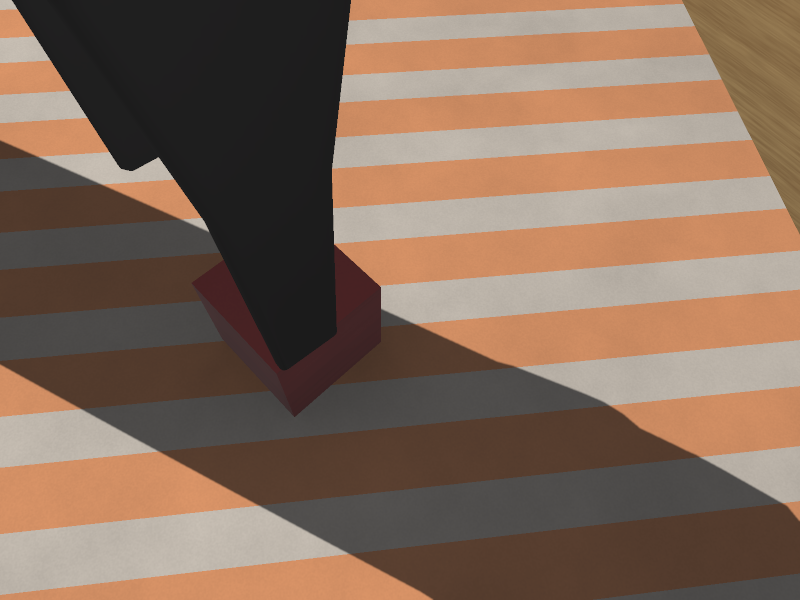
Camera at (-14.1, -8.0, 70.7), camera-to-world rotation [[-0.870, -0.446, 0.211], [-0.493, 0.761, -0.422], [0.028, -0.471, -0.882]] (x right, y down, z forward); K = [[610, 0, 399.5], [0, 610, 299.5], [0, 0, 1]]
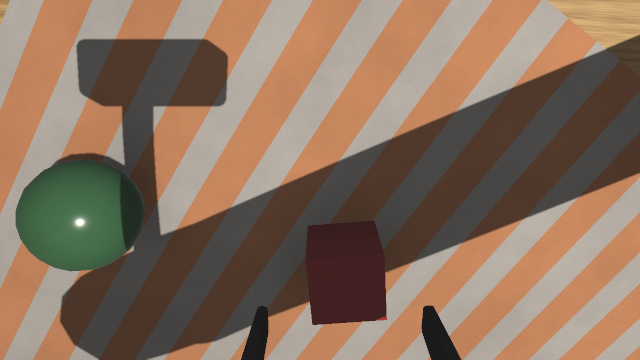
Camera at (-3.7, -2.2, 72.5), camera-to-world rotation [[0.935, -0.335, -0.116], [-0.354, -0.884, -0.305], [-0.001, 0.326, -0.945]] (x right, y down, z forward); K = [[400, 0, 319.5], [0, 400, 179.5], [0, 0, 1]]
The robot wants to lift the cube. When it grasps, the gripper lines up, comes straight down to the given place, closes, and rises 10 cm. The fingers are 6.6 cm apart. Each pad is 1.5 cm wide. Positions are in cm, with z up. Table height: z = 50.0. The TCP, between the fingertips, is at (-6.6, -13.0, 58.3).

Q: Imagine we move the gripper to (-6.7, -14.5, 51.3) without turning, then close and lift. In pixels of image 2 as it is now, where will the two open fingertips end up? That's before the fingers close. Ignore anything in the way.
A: (291, 261) and (400, 260)

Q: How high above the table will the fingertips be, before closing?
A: 1.3 cm

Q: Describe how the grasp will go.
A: It's held firmly, and lifts cleanly.

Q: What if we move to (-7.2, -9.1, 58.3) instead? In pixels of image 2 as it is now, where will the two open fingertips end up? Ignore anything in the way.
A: (216, 245) and (381, 244)

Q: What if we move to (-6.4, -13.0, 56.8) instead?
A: (276, 296) and (419, 295)
